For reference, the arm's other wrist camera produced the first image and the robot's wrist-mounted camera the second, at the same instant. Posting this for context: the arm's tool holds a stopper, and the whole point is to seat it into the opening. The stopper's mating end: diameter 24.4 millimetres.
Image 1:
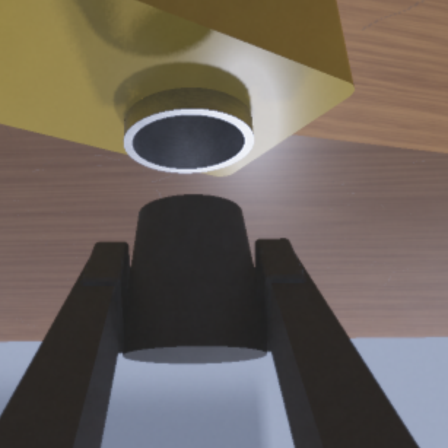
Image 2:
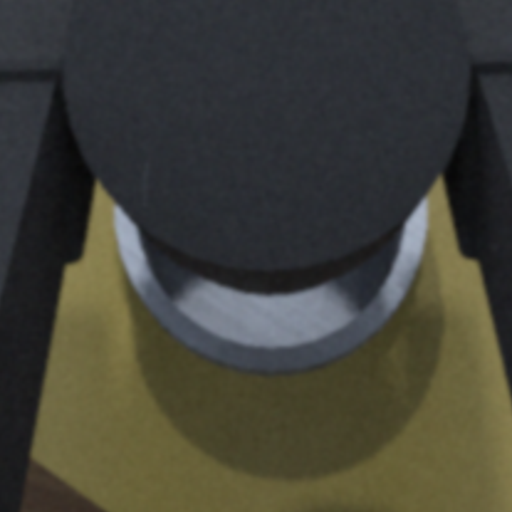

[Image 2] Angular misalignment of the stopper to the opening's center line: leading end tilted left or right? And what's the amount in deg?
Right, 0.2 deg
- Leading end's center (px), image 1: (190, 214)
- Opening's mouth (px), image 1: (188, 144)
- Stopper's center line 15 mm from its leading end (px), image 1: (192, 288)
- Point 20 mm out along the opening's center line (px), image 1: (190, 231)
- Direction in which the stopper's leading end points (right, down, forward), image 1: [-0.01, -0.89, 0.46]
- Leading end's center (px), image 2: (268, 157)
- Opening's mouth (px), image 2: (269, 200)
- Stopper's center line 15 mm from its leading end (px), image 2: (266, 107)
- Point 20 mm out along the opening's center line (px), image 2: (268, 147)
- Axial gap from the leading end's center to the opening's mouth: 16.3 mm
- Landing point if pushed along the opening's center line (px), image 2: (269, 199)
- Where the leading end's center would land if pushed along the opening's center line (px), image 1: (188, 144)
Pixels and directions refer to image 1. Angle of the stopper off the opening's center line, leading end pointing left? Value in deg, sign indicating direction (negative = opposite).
0.2
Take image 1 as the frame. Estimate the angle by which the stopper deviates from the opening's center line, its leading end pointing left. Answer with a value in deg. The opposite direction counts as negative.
0.2
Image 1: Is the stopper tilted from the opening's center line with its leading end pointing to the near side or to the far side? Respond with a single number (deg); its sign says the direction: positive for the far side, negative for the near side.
-0.1
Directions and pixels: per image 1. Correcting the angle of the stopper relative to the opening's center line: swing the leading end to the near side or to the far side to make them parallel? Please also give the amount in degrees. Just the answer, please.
Far side, 0.1 deg
